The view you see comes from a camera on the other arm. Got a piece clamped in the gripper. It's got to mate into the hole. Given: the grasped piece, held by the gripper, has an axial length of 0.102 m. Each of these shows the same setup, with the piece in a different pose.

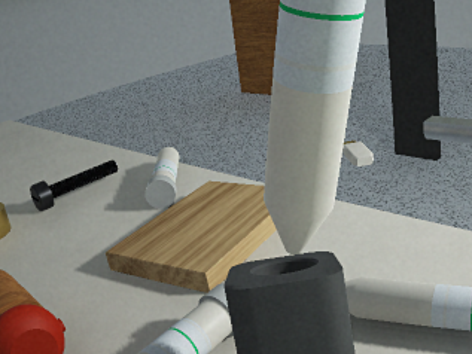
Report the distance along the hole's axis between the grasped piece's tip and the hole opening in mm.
8.9 mm

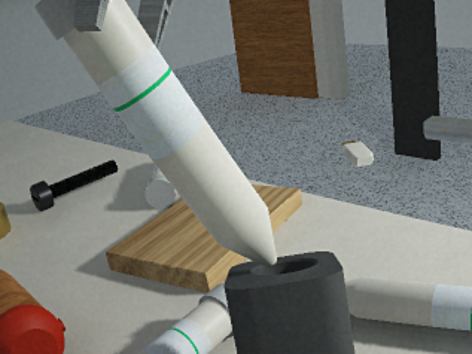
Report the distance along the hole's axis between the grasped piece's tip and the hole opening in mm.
2.4 mm

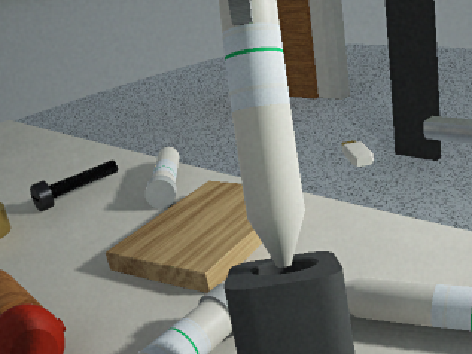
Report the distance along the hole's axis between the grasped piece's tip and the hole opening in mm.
0.2 mm

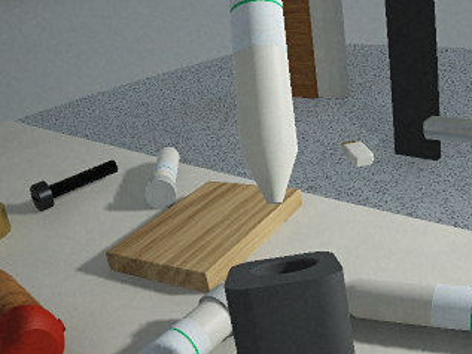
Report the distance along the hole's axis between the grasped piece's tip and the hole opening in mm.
20.3 mm

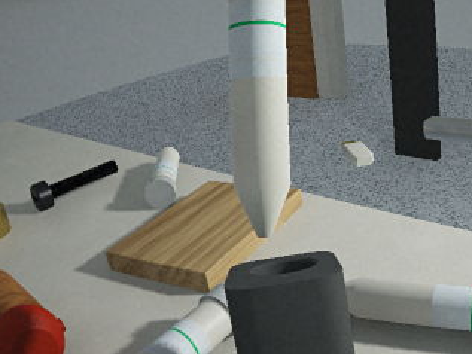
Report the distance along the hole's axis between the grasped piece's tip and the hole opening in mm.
9.7 mm

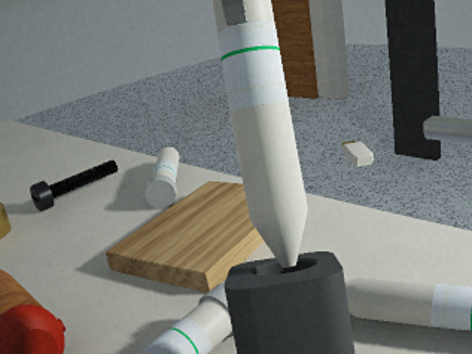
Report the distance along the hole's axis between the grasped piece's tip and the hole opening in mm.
0.2 mm

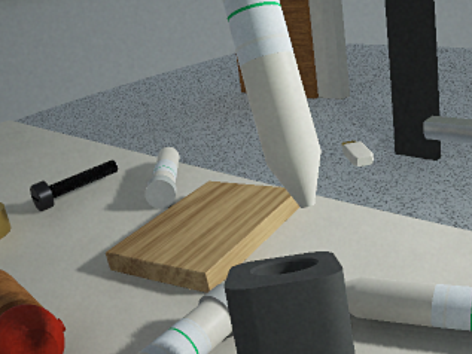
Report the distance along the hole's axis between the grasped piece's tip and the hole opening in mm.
17.1 mm
